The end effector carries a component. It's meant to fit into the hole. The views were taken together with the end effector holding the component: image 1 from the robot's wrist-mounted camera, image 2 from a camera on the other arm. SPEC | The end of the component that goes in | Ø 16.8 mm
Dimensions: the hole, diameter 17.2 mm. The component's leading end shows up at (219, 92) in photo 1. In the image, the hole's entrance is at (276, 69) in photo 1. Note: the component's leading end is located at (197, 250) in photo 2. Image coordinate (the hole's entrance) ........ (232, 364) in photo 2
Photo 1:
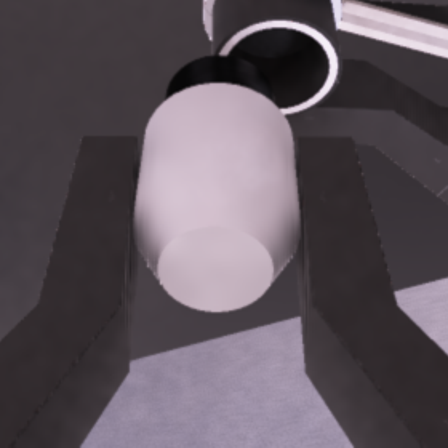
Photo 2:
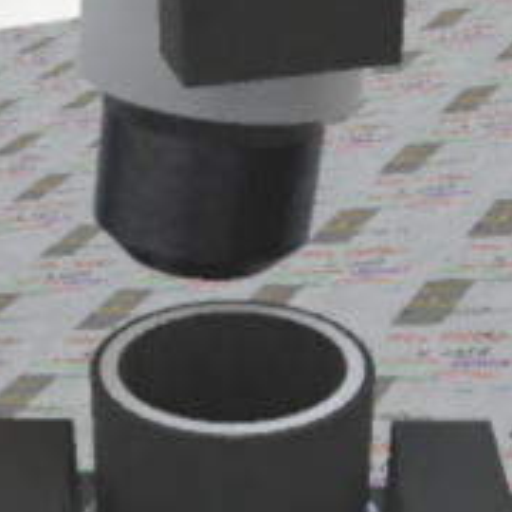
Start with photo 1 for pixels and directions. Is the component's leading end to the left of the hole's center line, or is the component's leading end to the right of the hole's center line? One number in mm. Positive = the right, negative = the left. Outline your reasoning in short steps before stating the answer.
Tip at (219, 92), hole at (276, 69)
Gap along the axis ≈ 5.2 mm
Pushed straight in, it lands at (219, 71)
Its miss has a component of 56.9 px to the left
Scale that way ≈ 6.21 px/mm
Offset = 56.9 / 6.21 = 9.2 mm
=> -9.2
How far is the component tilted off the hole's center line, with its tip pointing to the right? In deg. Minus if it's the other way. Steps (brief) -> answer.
Tip at (219, 92)
30 mm back along its center line: (216, 220)
If it were straight, that would be at (220, 241)
The difference has a component of 2.1 px to the left
At about 7.7 px/mm, that's 2.1 / 7.7 = 0.3 mm
Its back end leans asin(0.3 / 30) = 1° that way, so its tip points to the right
=> 1
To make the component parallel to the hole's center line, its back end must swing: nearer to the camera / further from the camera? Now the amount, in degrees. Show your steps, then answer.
If it were straight, the component would be seen about 41° from end-on
It's seen about 33° from end-on
Its back end leans 41 - 33 = 8° nearer to the camera, so its tip points further from the camera
=> further, 8 degrees
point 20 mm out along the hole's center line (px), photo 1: (283, 157)
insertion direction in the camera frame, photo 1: [0.00, -0.63, 0.78]
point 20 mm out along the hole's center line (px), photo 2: (232, 109)
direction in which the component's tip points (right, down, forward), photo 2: [-0.11, 0.91, 0.40]
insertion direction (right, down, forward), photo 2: [0.01, 0.89, 0.45]
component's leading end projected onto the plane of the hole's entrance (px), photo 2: (198, 310)
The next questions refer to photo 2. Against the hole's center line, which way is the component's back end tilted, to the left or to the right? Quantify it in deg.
right, 7 degrees
